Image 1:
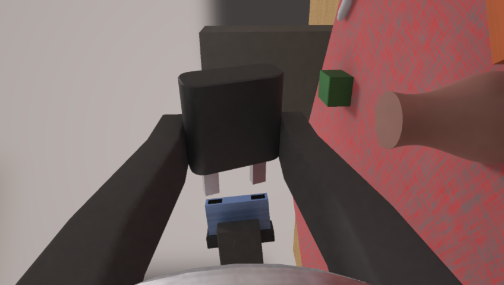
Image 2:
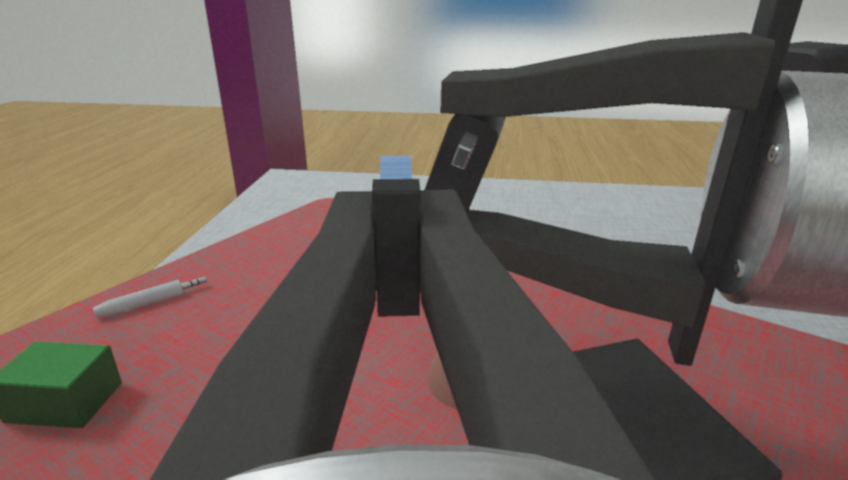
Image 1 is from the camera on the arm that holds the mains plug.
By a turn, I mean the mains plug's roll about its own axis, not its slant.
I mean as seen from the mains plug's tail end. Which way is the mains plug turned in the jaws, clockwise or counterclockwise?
counterclockwise
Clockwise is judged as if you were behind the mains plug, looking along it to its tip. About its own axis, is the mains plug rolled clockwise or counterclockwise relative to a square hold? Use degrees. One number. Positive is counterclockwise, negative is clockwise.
18.0
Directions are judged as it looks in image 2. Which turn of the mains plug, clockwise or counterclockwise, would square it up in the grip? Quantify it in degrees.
18.0 deg counterclockwise
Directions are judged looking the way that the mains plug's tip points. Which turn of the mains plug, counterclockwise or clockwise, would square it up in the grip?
clockwise
